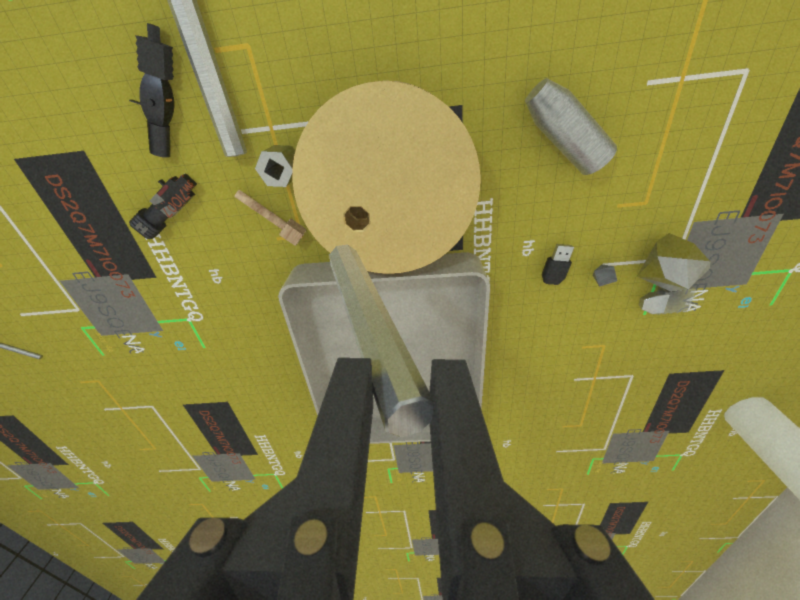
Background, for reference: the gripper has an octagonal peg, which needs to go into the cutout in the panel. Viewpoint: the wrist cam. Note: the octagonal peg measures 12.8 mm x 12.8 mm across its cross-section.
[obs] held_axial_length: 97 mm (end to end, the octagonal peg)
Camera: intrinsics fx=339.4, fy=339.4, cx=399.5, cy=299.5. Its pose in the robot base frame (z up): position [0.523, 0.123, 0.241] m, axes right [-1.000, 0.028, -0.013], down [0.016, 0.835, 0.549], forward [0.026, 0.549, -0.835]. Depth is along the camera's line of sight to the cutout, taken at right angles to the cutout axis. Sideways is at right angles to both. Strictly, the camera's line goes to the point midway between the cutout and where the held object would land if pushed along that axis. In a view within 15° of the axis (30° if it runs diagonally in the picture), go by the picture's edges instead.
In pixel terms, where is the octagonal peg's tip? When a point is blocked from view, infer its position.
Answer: (343, 257)
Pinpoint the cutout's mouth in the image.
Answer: (356, 219)
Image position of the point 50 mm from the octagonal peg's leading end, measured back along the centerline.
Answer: (367, 313)
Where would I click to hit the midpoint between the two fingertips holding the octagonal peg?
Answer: (401, 384)
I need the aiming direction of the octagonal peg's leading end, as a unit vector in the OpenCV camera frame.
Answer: [-0.30, -0.50, 0.81]
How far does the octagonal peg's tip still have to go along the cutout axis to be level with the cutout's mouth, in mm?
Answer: 56.2 mm
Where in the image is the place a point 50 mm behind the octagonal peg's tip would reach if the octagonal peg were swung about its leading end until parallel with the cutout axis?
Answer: (321, 320)
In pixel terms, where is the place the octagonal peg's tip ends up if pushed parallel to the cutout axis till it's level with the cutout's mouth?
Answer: (357, 216)
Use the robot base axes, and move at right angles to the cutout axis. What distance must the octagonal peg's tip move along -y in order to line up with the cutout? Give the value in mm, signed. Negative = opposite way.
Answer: -1.8
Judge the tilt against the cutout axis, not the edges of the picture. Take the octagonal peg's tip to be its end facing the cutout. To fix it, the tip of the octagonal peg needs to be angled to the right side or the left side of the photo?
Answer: It needs to be angled to the right side.
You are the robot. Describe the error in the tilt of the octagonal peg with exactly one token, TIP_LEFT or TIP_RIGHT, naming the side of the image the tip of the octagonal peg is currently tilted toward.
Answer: TIP_LEFT
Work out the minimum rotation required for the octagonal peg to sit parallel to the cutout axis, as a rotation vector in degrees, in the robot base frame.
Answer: [-1, 18, 0]
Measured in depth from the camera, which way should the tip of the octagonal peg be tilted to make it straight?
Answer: Toward the camera
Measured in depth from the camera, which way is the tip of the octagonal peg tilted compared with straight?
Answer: Away from the camera
